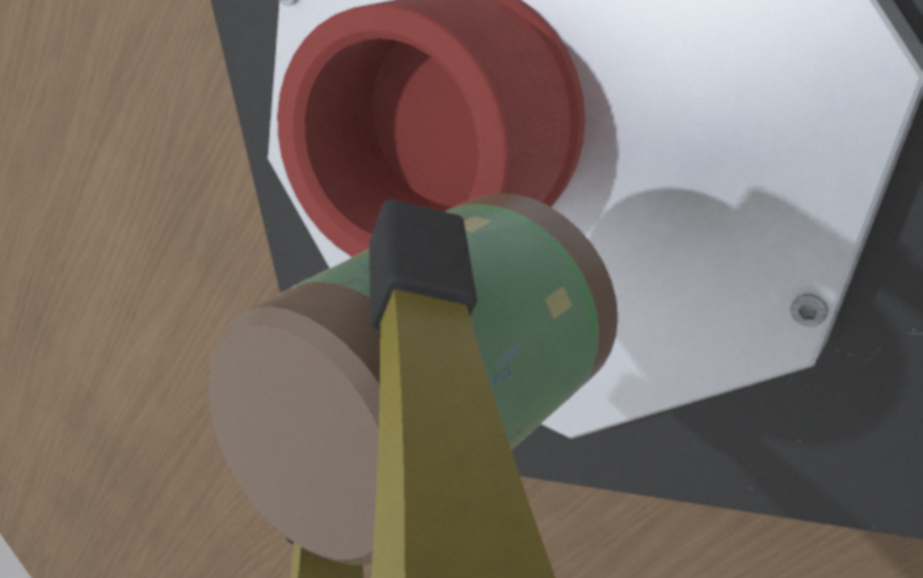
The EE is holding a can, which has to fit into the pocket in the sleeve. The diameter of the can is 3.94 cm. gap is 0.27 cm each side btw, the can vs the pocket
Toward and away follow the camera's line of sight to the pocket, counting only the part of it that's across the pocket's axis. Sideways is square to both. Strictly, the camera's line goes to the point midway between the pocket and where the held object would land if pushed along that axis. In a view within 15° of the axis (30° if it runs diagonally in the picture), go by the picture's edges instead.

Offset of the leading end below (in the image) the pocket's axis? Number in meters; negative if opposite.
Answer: 0.039
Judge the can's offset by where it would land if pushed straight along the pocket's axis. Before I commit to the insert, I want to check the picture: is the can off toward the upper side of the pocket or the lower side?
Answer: It's off toward the lower side in the picture.
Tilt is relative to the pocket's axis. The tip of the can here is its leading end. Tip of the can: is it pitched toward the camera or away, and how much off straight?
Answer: Toward, 4.0°
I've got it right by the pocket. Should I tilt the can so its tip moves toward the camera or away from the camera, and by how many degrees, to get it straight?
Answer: Tip away from the camera, 4.0°
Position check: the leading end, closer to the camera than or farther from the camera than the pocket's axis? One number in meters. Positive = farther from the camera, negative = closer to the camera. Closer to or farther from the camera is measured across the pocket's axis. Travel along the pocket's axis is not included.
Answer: -0.021
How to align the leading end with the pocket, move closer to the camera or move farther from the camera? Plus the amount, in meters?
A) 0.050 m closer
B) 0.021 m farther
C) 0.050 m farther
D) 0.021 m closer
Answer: B
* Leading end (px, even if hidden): (520, 291)
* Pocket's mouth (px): (380, 144)
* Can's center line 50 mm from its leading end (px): (349, 406)
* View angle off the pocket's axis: 36.8 degrees
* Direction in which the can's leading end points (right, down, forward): [0.68, -0.29, 0.67]
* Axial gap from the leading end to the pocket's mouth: 0.012 m
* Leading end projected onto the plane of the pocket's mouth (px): (549, 270)
